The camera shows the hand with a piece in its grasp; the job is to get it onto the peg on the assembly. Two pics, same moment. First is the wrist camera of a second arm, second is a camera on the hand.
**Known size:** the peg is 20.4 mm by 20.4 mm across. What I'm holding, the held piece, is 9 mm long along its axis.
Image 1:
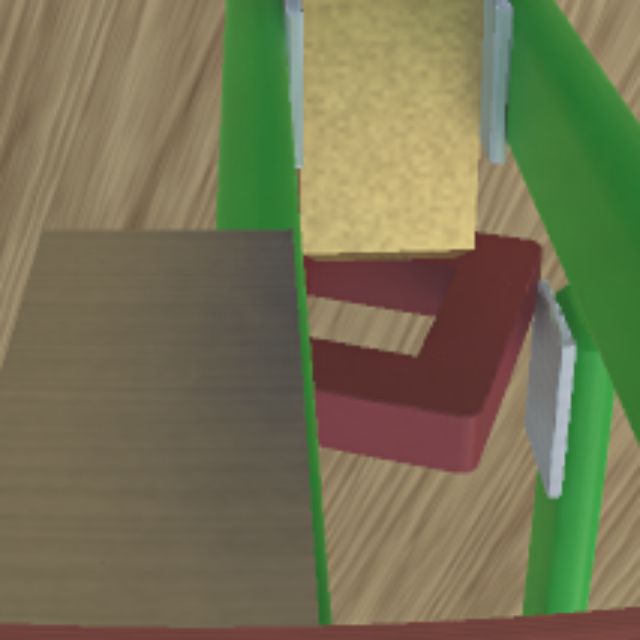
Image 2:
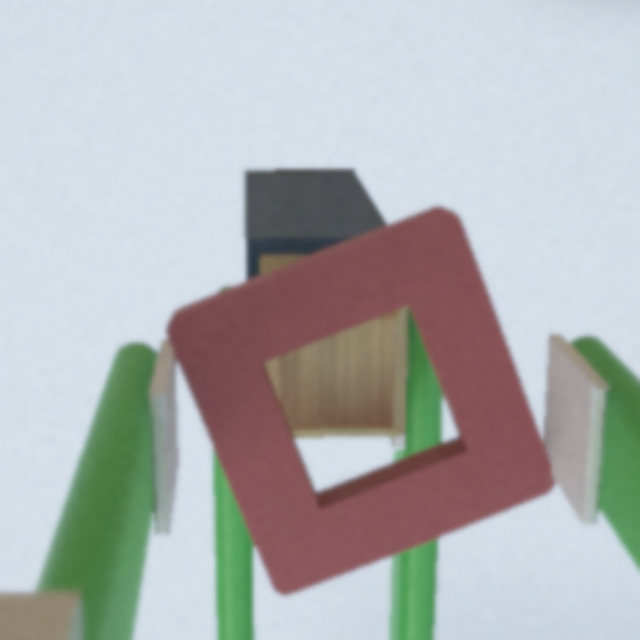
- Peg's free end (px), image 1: [380, 231]
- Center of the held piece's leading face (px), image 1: [358, 296]
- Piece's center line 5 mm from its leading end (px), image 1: [357, 328]
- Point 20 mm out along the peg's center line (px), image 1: [376, 369]
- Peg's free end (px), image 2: [336, 374]
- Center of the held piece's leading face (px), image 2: [360, 394]
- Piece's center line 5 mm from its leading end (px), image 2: [363, 402]
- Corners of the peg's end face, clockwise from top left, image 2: [279, 319], [395, 318], [392, 428], [279, 430]
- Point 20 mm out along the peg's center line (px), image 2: [348, 420]
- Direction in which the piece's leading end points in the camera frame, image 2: [0.00, -0.14, 0.99]
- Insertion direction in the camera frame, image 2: [-0.01, -0.24, 0.97]
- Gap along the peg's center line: 0.9 cm
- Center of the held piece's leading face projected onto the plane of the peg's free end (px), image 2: [354, 375]
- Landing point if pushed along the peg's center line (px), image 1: [359, 232]
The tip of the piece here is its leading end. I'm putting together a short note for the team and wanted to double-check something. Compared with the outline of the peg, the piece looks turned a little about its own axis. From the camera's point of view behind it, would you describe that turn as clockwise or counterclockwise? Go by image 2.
Counterclockwise
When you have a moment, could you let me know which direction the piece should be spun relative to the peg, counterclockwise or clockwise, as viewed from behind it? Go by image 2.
Clockwise
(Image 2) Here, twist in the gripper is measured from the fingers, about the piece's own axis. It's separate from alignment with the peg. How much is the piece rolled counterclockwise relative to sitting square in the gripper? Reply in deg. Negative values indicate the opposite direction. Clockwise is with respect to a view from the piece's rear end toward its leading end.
21
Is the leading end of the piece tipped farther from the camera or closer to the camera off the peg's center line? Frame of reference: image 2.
Farther
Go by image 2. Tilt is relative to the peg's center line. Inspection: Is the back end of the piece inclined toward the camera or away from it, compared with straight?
The back end is inclined 6° toward the camera.
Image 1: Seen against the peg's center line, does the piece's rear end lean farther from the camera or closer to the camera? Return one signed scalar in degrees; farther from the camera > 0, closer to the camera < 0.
6
